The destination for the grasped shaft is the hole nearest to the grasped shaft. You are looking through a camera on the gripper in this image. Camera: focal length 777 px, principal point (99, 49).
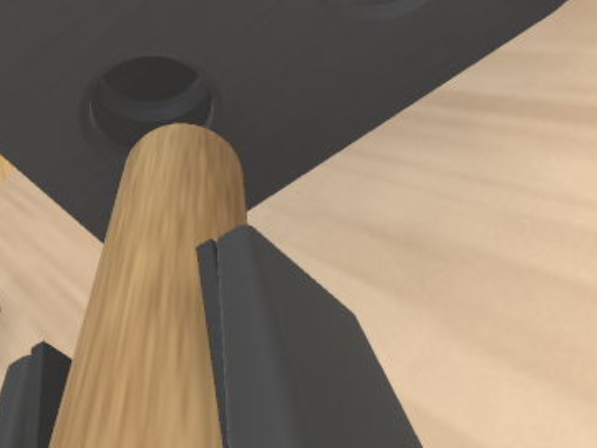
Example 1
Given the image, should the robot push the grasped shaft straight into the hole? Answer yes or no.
No. Tilt the grasped shaft's back end 4° to the right and 13° further from the camera, pivoting on its tip. Shift the grasped shaft 4 mm to the left and 8 mm nearer to the camera. Then push it straight in.
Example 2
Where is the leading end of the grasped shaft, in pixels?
(182, 179)
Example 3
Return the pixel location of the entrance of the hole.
(151, 116)
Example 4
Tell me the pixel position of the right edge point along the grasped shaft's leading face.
(243, 179)
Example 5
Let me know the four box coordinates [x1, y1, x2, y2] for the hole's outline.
[89, 61, 214, 167]
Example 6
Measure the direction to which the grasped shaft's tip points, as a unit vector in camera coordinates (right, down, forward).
[0.14, -0.25, 0.96]
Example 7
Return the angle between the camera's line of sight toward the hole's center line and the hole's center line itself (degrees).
32
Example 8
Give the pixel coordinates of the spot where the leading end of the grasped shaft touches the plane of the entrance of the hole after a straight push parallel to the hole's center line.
(181, 159)
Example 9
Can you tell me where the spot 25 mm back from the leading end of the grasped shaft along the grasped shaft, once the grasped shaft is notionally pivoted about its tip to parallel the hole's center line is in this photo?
(193, 312)
